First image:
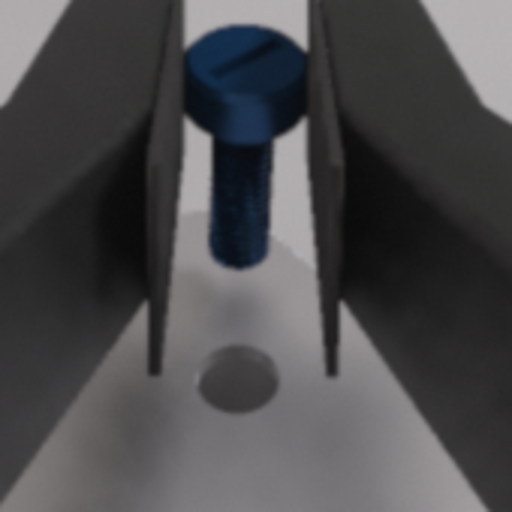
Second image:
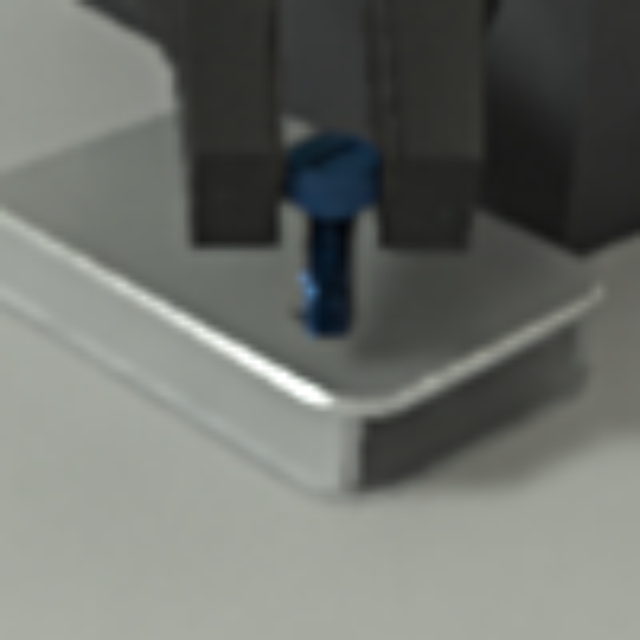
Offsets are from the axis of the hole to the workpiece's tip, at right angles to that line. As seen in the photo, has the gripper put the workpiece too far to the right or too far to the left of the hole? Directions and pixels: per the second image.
It has put it too far to the right.

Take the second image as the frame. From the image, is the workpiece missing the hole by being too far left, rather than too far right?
No

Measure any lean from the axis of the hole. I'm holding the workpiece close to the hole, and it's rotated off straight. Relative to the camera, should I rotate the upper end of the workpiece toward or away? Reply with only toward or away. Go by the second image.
away

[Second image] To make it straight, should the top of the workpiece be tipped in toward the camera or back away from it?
It should be tipped 2 degrees back away from the camera.

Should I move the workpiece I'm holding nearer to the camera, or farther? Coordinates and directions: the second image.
I should move it farther.
